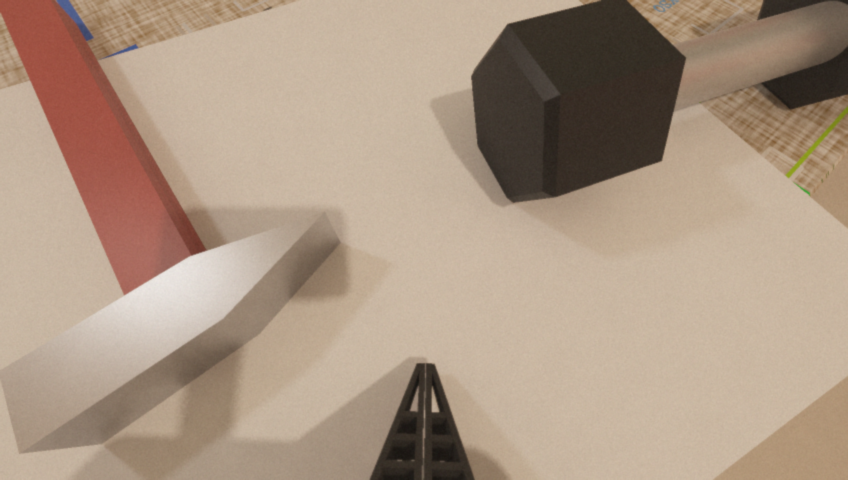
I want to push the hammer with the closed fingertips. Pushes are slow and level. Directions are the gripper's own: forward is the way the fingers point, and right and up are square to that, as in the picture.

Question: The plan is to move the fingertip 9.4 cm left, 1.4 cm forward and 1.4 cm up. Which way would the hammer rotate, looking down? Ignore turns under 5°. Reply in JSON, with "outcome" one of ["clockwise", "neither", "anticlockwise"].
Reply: {"outcome": "neither"}
